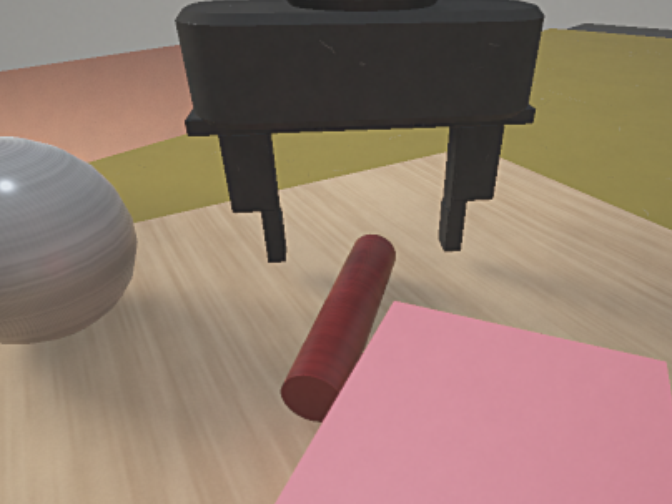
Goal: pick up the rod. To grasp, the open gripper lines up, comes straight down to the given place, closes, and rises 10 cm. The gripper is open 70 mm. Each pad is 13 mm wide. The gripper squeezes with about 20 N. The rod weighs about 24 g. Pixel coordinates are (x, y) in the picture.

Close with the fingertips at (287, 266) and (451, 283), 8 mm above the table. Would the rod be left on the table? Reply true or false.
false
